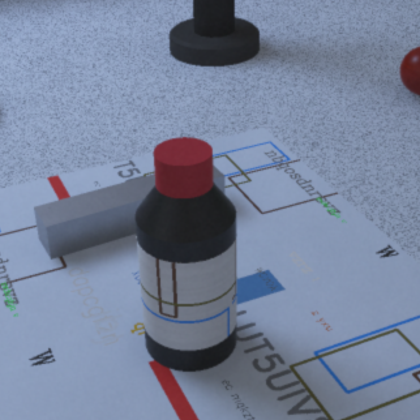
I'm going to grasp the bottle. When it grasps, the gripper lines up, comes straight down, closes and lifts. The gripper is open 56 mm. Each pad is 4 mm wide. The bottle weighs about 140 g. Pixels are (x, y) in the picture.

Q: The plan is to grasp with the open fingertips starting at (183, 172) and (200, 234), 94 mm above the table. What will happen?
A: It's held firmly, and lifts cleanly.
